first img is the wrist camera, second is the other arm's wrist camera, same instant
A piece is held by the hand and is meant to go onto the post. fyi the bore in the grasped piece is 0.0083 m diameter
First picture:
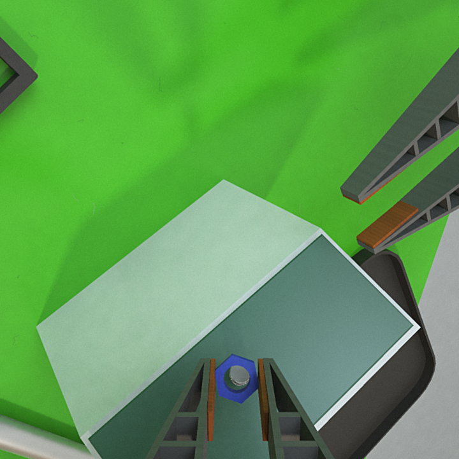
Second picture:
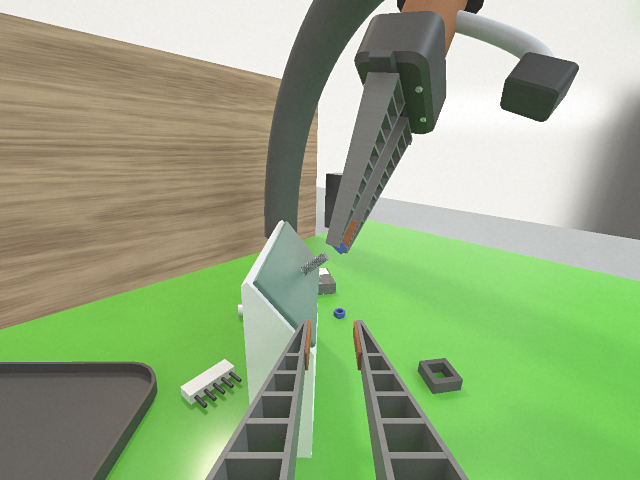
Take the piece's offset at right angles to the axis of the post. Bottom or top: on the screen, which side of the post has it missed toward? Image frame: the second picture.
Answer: top

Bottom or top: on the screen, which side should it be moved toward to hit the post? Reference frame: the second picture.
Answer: bottom

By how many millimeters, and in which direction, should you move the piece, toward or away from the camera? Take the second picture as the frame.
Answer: 2 mm toward the camera

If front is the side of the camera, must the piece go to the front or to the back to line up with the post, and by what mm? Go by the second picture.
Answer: To the front, 2 mm.

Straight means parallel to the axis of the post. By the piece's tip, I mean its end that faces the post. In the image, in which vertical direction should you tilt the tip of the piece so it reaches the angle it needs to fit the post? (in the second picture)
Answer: Up

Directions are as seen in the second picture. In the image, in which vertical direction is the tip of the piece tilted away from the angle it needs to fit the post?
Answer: Down
